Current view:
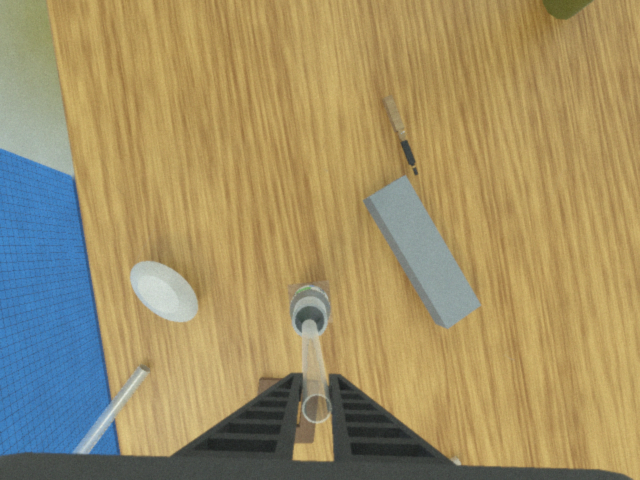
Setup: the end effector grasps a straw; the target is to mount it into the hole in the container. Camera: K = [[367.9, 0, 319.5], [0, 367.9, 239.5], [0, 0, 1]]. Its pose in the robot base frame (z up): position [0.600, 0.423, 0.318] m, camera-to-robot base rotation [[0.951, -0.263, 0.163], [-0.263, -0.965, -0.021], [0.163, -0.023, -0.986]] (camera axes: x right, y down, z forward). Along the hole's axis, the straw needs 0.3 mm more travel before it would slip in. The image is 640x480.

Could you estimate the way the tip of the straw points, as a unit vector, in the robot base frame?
[0.11, -0.02, -0.99]
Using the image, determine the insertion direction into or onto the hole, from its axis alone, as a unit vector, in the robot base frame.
[0.14, -0.02, -0.99]
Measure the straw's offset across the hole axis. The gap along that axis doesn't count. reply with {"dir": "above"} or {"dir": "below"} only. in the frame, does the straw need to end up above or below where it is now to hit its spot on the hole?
{"dir": "above"}
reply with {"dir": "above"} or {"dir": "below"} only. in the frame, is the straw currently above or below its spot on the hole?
{"dir": "below"}
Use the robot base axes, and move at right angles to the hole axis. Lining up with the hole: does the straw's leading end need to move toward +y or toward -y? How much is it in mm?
4 mm +y
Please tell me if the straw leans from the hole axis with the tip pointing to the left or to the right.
left
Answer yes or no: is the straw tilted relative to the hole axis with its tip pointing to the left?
yes
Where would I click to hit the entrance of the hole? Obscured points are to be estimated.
[309, 320]
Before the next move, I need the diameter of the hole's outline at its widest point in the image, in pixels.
30
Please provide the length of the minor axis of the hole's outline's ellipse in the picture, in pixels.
29
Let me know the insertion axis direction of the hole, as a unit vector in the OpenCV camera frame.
[-0.02, 0.01, 1.00]
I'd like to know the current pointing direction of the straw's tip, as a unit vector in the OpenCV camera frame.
[-0.05, 0.01, 1.00]
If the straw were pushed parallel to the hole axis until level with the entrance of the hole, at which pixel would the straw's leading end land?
[309, 326]
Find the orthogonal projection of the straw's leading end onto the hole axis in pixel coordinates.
[309, 320]
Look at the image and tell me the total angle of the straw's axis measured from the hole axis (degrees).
1.6
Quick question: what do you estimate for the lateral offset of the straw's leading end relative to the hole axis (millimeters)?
4
